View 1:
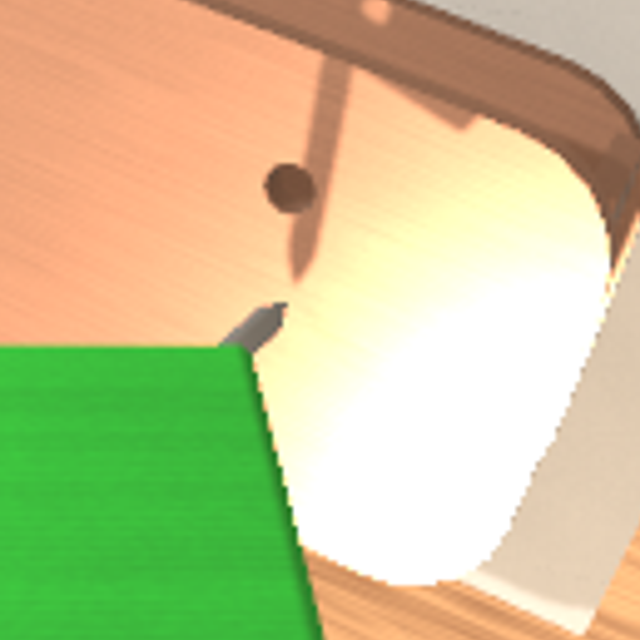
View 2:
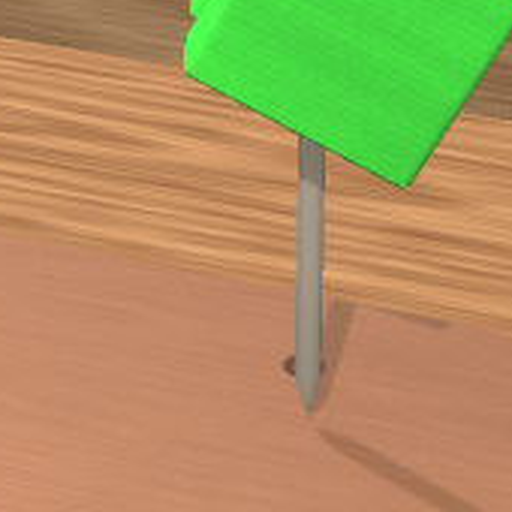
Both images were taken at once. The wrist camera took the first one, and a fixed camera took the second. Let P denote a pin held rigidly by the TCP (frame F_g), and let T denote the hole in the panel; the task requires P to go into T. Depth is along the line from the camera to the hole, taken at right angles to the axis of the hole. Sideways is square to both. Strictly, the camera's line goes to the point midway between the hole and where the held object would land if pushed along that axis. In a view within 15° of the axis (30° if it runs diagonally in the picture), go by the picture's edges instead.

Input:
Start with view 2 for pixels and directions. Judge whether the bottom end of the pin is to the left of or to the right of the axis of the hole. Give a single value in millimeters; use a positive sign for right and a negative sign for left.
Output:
0
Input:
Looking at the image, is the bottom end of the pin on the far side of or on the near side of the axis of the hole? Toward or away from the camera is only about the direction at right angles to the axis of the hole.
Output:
Near side
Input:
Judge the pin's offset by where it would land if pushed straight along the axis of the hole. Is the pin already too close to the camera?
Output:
Yes
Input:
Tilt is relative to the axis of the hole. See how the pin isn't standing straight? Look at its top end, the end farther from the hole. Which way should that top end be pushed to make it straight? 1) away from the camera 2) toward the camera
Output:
2
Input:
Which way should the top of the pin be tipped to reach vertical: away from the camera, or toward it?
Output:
toward
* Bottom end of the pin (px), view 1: (285, 303)
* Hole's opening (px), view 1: (290, 189)
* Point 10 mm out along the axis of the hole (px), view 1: (245, 232)
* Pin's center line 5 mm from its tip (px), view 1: (263, 323)
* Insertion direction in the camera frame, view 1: [0.48, -0.35, 0.81]
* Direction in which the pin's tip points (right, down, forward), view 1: [0.48, -0.28, 0.83]
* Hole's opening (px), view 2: (304, 365)
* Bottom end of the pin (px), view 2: (307, 409)
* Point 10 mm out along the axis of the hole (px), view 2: (306, 288)
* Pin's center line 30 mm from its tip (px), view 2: (311, 157)
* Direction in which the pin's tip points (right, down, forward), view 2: [0.02, 0.94, 0.33]
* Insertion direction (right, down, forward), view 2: [0.03, 0.92, 0.39]
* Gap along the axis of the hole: 2 mm
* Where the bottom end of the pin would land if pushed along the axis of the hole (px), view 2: (306, 422)
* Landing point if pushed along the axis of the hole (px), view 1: (292, 296)
